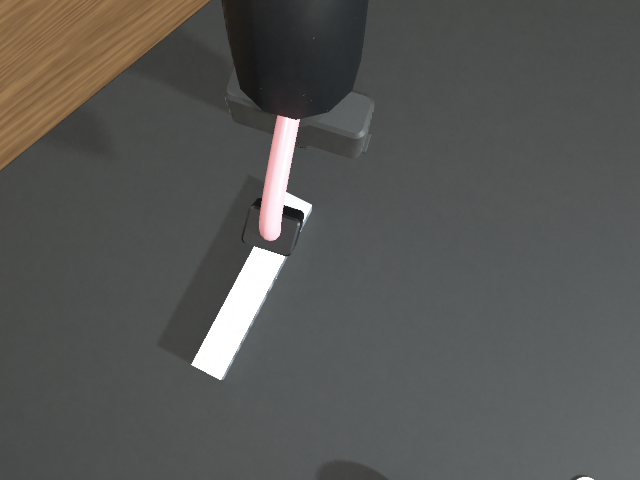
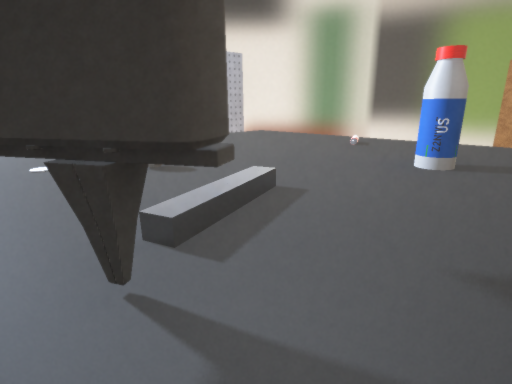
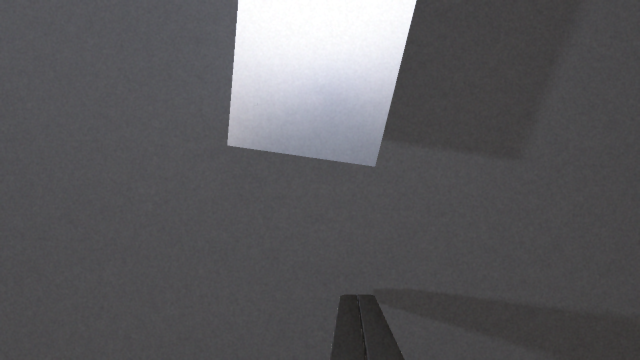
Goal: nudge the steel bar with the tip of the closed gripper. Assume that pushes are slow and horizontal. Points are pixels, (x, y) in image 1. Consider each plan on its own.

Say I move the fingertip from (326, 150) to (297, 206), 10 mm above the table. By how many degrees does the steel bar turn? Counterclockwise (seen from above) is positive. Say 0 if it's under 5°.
0

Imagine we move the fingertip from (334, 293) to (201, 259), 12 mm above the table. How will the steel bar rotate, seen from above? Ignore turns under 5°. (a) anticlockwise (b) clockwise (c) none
a

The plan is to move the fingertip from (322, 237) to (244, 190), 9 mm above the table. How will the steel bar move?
It slides, and turns counterclockwise by about 35° (seen from above).
